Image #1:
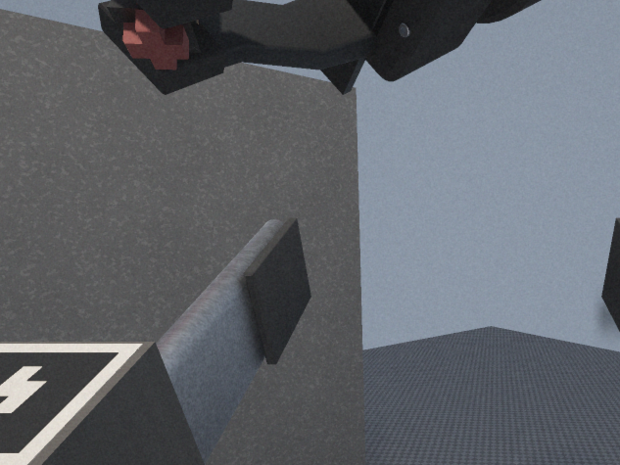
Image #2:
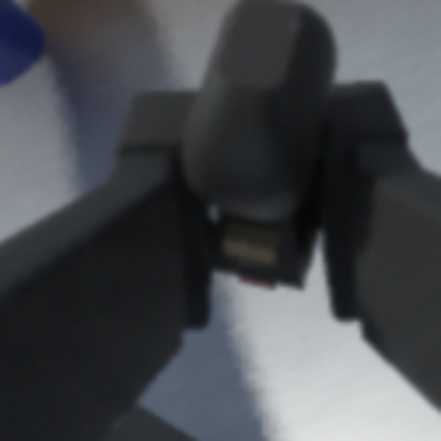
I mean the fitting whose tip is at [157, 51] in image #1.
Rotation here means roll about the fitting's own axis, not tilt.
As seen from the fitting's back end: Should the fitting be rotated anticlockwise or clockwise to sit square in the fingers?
anticlockwise

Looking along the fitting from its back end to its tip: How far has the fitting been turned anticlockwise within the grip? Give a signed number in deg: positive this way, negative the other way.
-16

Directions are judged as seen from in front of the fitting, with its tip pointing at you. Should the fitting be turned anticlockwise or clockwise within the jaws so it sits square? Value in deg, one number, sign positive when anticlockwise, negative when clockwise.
-16

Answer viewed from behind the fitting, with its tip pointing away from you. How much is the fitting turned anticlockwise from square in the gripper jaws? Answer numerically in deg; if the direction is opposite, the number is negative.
-16
